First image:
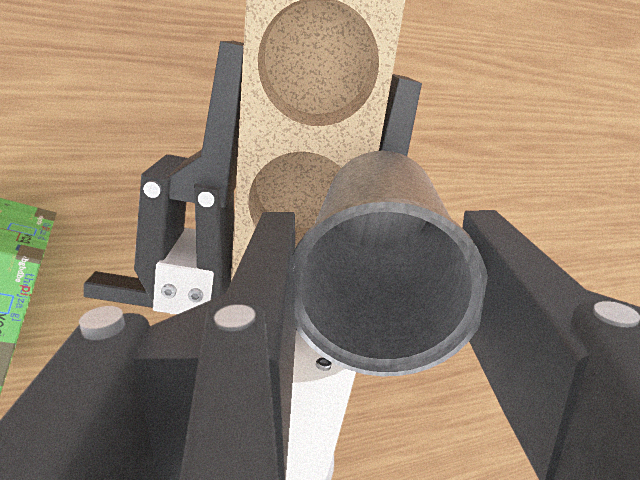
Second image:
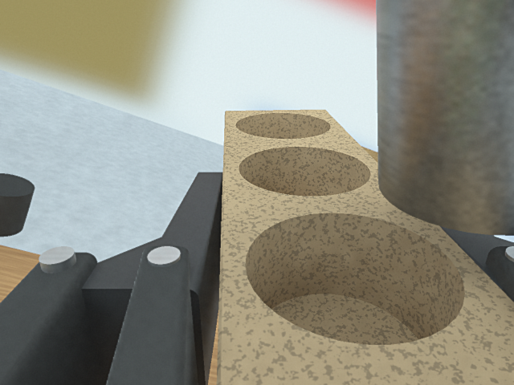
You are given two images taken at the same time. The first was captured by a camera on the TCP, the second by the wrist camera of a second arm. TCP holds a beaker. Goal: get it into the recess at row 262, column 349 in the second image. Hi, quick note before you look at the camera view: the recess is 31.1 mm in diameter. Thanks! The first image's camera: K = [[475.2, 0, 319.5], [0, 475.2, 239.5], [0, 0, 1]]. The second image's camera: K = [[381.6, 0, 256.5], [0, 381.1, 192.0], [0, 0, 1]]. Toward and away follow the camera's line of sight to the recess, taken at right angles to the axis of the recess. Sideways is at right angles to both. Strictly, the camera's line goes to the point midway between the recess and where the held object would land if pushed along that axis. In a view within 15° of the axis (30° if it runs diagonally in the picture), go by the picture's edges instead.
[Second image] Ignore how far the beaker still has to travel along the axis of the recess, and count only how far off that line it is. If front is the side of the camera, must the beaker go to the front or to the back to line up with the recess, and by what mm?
To the front, 15.7 mm.
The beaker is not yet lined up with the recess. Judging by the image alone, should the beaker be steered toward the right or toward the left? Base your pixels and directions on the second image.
Toward the left
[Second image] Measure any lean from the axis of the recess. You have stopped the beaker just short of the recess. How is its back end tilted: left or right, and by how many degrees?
Left, 5°
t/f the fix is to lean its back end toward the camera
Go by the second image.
false
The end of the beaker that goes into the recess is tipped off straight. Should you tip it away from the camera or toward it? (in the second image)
toward
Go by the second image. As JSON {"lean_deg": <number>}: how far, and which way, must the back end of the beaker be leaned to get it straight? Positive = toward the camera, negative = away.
{"lean_deg": -4}
